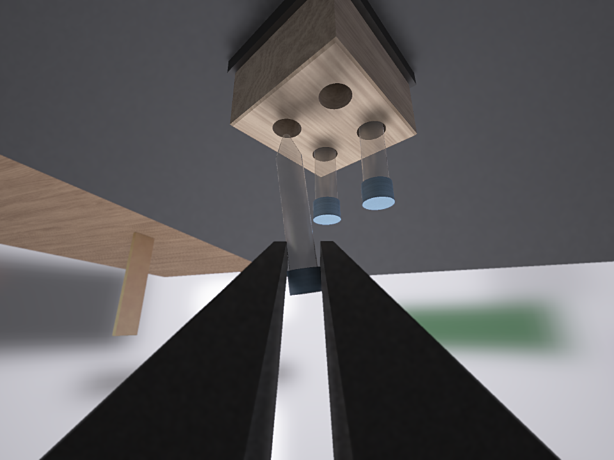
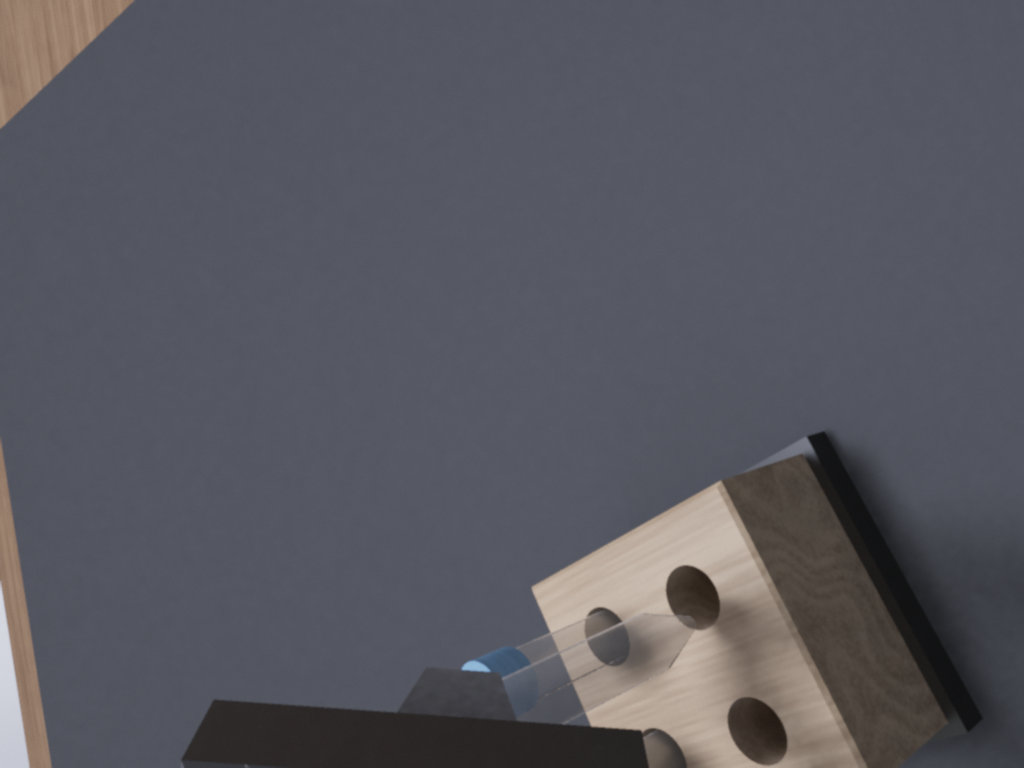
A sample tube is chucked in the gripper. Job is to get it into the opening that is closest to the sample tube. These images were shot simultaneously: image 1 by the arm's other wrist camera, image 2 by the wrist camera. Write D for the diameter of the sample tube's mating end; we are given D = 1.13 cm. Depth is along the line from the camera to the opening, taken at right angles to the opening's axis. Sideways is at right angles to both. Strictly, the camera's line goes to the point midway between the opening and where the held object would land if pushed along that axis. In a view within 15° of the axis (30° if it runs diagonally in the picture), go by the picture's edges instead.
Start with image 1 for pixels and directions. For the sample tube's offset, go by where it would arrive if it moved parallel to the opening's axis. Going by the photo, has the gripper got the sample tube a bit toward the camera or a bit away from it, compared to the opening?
A bit toward the camera, 6.2 mm.
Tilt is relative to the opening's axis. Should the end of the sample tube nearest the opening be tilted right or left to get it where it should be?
right
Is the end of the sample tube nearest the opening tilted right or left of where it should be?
left
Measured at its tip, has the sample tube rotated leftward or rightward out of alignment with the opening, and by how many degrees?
Leftward, 8°
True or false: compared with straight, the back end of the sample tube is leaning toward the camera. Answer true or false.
false
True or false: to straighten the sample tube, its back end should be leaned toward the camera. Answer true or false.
true
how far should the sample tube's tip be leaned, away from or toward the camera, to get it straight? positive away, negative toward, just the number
+7°
